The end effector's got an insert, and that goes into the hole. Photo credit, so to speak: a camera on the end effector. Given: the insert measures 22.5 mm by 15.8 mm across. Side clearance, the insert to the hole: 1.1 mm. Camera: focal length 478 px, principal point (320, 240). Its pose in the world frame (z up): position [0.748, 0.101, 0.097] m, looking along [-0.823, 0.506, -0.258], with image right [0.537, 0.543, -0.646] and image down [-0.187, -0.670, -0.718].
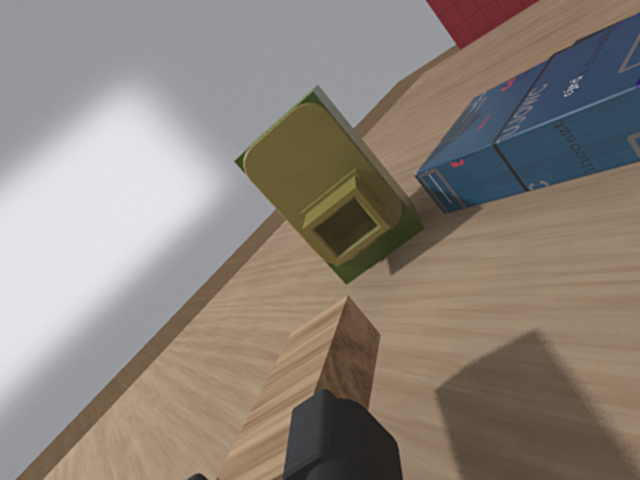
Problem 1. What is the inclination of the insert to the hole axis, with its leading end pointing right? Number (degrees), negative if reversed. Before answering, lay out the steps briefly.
Leading end at (335, 333)
20 mm back along its center line: (322, 371)
If it were straight, that would be at (334, 375)
The difference has a component of 11.9 px left
At about 3.78 px/mm, that's 11.9 / 3.78 = 3.1 mm
Its back end leans asin(3.1 / 20) = 9° that way, so its leading end points right
=> 9
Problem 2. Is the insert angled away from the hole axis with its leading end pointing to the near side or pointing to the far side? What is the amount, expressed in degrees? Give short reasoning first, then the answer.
Leading end at (335, 333)
20 mm back along its center line: (322, 371)
If it were straight, that would be at (334, 375)
The difference has a component of 3.1 px to the near side
At about 3.11 px/mm, that's 3.1 / 3.11 = 1.0 mm
Its back end leans asin(1.0 / 20) = 3° that way, so its leading end points to the far side
=> 3° to the far side
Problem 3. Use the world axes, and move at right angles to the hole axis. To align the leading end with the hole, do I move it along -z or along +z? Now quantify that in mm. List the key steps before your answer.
Move right ≈ 3.8 mm, along [0.57, 0.52, -0.64]
Move to the far side ≈ -1.1 mm, along [-0.47, -0.43, -0.77]
z: 3.8 × -0.64 + -1.1 × -0.77 = -1.6 mm
=> 1.6 mm -z
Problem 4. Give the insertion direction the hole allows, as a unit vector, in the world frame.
[-0.67, 0.74, 0.00]
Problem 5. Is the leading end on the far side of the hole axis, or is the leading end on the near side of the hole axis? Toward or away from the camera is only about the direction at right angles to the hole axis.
far side
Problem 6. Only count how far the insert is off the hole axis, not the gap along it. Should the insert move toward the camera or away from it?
toward
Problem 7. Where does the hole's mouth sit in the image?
(346, 228)
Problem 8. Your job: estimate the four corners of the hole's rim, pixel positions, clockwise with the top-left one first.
(313, 230), (354, 198), (378, 226), (337, 257)
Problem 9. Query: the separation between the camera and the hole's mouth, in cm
22.6 cm
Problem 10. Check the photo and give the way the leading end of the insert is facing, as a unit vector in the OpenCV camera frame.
[0.20, -0.32, 0.93]
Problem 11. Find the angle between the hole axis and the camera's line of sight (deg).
21
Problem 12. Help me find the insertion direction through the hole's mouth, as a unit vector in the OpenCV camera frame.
[0.04, -0.37, 0.93]
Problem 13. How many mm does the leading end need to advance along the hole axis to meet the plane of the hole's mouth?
87.8 mm
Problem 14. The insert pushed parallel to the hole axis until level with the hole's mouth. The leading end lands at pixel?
(338, 230)
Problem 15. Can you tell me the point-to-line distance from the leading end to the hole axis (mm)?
3.9
